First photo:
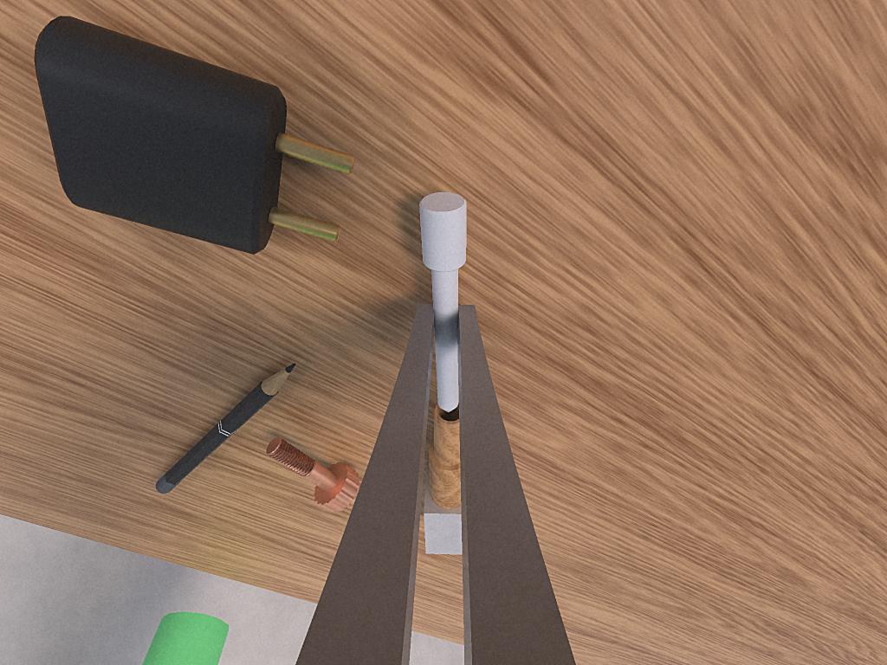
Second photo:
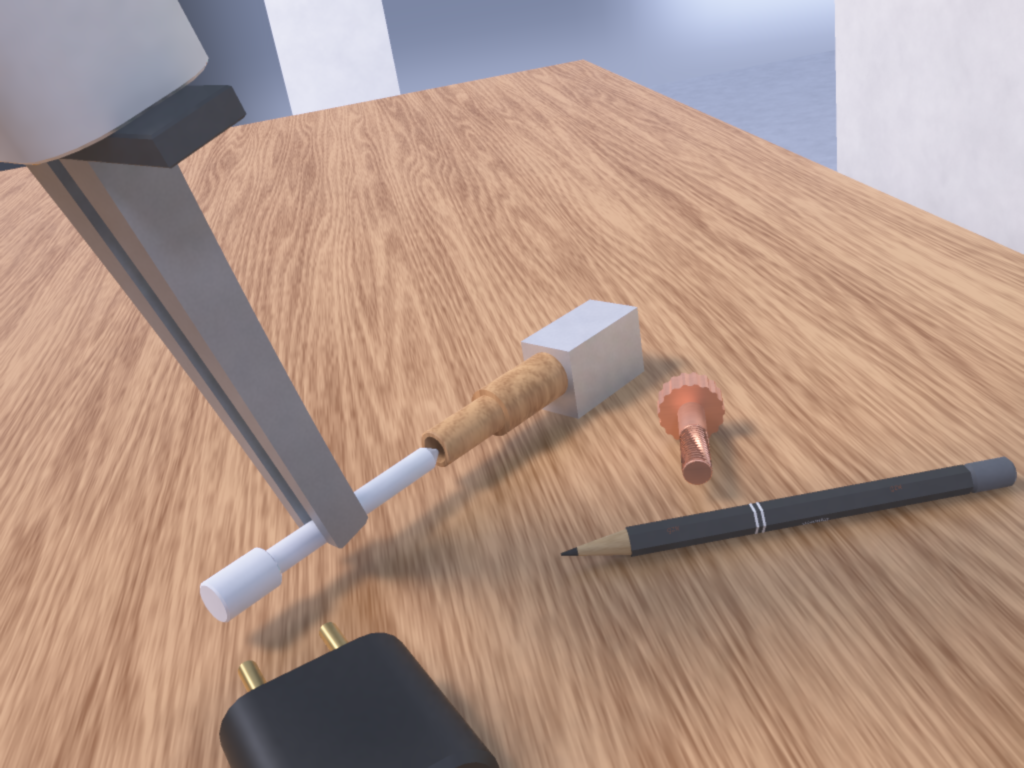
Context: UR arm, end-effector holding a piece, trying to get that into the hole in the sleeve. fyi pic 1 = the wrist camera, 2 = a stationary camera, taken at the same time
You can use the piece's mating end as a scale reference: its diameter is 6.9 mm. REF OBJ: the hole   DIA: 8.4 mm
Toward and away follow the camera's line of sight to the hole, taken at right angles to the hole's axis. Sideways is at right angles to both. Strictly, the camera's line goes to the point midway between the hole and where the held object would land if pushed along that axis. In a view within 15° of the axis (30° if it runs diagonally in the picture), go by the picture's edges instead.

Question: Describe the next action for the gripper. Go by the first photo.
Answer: Move the piece 0.8 mm right. Then guide it straight in.
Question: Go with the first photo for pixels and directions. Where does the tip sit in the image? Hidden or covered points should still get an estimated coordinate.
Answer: (448, 410)
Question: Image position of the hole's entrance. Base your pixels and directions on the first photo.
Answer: (450, 411)
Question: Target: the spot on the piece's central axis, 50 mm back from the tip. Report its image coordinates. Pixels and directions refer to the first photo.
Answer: (445, 293)
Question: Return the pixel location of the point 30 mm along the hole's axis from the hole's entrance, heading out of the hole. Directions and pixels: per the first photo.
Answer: (451, 347)
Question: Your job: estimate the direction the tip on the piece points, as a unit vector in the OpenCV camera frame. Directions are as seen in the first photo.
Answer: [0.03, 0.75, 0.66]
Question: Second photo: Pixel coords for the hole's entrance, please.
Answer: (434, 449)
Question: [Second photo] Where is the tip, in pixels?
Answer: (436, 451)
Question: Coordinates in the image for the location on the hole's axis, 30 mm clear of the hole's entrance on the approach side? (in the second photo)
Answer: (355, 501)
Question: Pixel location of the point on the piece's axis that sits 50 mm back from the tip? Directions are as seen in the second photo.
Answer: (301, 543)
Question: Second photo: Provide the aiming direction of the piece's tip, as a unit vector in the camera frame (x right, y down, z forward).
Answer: [0.63, -0.42, 0.65]
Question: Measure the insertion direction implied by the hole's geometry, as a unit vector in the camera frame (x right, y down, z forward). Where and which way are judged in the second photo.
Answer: [0.65, -0.42, 0.63]
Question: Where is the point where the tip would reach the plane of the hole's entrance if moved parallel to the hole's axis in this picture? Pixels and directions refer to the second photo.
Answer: (436, 451)
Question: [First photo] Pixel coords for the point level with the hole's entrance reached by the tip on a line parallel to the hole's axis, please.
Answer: (448, 410)
